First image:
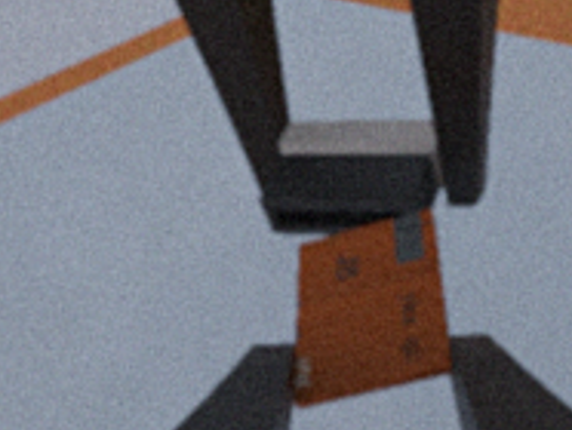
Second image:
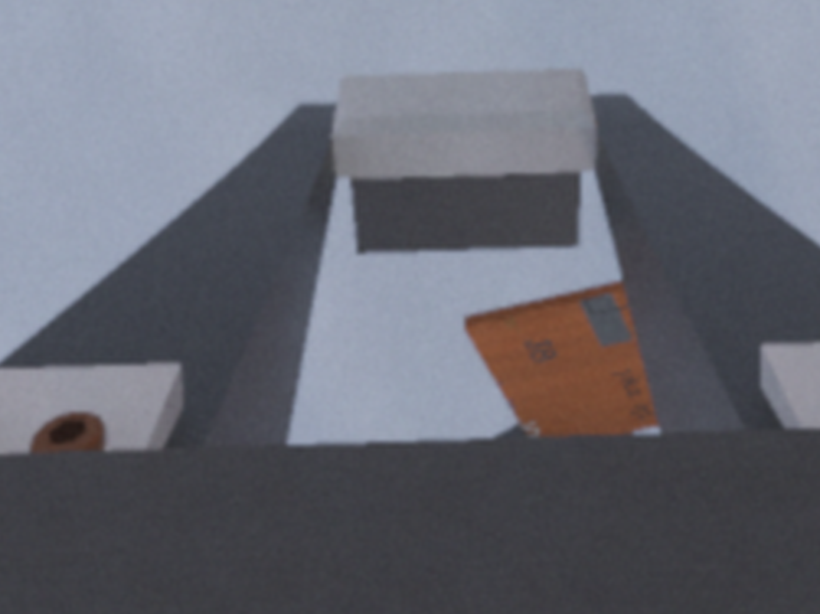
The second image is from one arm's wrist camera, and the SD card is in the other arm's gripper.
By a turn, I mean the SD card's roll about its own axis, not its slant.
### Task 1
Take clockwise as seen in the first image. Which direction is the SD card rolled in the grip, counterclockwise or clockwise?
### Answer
counterclockwise

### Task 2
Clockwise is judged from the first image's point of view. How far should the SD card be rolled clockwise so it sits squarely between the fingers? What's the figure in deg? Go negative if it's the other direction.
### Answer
17

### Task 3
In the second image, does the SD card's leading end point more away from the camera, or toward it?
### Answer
toward

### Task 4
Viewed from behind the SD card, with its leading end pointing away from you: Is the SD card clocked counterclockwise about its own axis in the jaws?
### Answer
yes

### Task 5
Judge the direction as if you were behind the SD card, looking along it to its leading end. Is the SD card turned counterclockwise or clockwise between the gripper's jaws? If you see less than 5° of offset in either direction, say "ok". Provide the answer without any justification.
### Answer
counterclockwise
